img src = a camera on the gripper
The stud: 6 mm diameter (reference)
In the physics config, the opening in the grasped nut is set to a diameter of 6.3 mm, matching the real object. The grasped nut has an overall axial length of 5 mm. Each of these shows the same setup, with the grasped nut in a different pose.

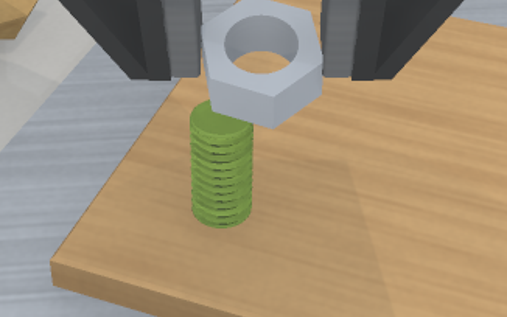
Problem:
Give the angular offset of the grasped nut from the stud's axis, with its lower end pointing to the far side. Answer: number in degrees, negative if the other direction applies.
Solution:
18

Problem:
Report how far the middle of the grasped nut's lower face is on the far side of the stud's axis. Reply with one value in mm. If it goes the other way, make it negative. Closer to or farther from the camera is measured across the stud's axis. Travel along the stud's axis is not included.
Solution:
-0.2

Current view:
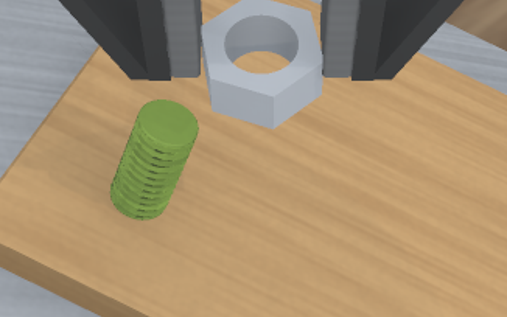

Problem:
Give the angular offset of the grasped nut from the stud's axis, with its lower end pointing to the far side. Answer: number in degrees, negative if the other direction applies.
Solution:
15

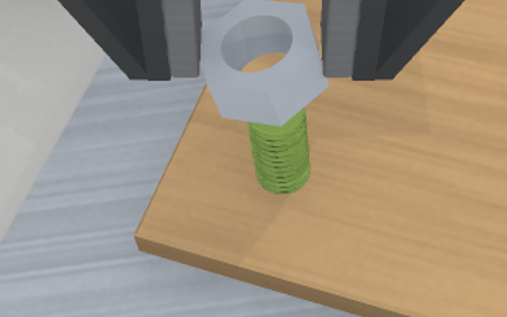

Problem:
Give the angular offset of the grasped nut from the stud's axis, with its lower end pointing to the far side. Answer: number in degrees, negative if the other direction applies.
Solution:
-3

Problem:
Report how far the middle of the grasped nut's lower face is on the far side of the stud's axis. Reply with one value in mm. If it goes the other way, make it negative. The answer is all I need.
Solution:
-3.6

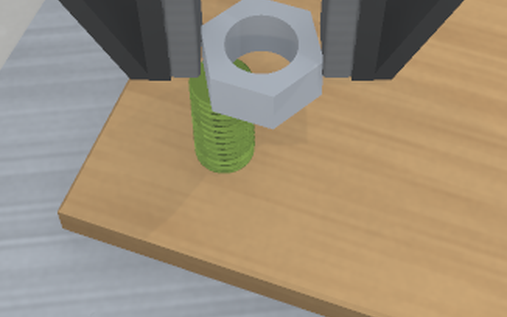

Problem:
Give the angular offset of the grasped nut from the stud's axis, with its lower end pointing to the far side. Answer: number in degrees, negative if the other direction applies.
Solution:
0

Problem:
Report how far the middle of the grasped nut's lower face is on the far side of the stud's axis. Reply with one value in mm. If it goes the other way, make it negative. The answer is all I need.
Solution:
-0.3
